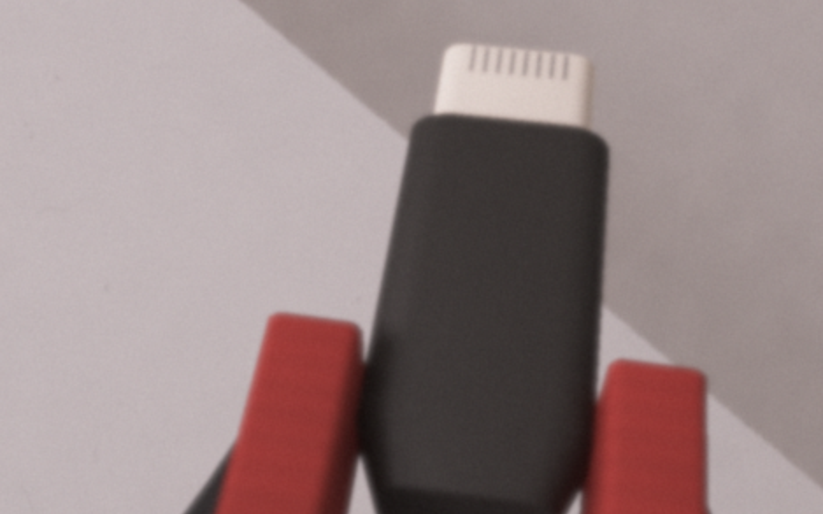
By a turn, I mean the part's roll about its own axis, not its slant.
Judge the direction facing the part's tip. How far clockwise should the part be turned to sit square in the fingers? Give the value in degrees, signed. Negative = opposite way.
-2

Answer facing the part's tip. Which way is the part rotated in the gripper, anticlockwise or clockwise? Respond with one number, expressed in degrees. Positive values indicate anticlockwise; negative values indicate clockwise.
-2
